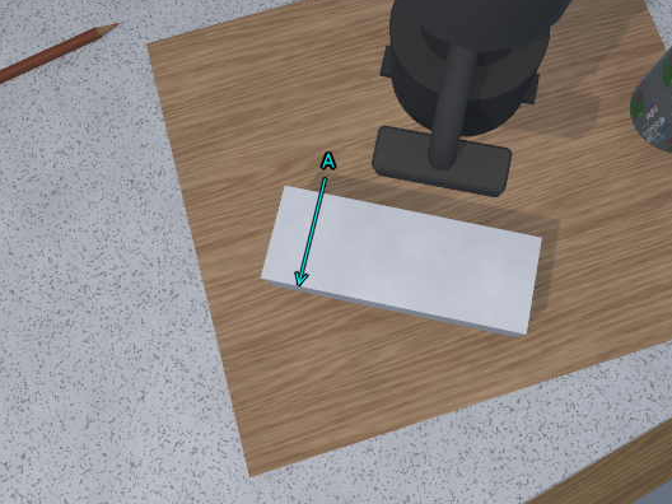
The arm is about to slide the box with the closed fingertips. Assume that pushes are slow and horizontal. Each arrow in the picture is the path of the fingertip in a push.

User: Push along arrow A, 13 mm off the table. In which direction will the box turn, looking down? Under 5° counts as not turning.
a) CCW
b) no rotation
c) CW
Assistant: a
